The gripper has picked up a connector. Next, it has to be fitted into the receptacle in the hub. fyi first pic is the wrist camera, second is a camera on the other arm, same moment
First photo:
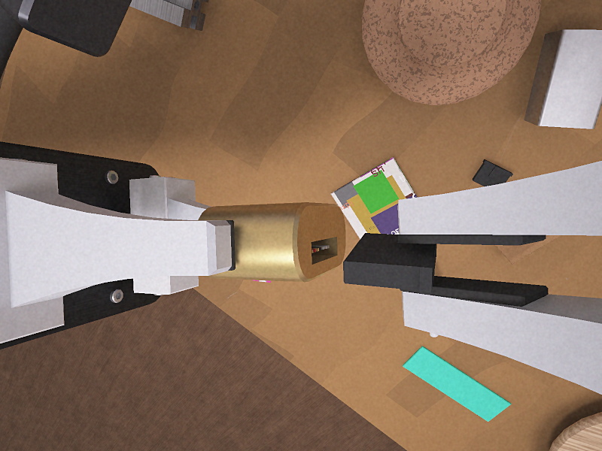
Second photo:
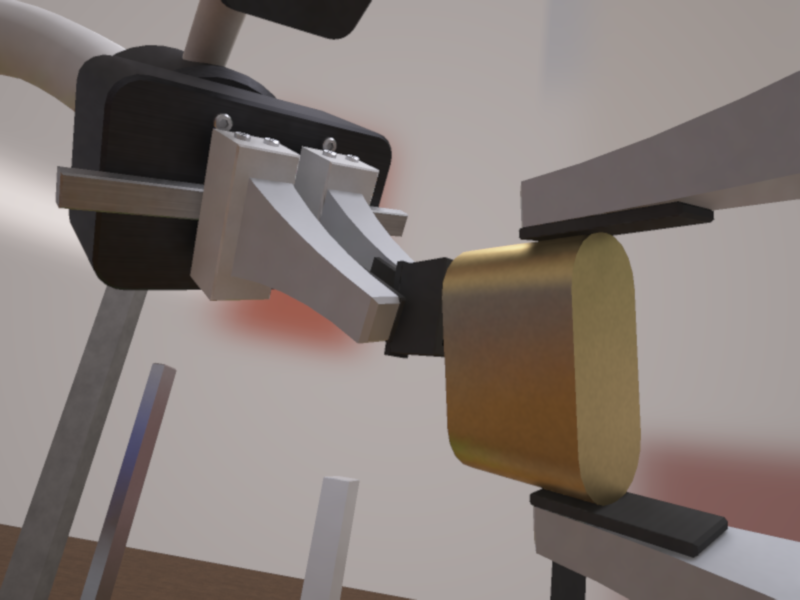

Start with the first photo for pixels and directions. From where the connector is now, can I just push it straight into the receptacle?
No. Swing the connector's back end 3.2 degrees up in the image, pivoting on its leading end. Twist it 13.1 degrees clockwise, as seen from its back end. Shift the connector 1 mm up in the image and 8 mm farther from the camera. Then slide it straight in.
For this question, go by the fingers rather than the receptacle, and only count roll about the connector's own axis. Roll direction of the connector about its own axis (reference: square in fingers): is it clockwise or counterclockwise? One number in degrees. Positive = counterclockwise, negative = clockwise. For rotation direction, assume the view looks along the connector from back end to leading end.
13.1
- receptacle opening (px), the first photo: (325, 249)
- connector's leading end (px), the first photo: (354, 255)
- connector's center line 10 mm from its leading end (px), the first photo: (403, 259)
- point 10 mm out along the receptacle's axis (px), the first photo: (367, 249)
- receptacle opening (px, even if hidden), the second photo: (485, 354)
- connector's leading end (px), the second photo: (448, 307)
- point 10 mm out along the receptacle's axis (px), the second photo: (445, 351)
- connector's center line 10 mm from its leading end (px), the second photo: (416, 308)
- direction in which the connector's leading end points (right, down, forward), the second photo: [0.60, -0.05, -0.80]
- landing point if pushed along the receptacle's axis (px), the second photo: (485, 306)
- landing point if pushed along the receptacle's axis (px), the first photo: (313, 255)
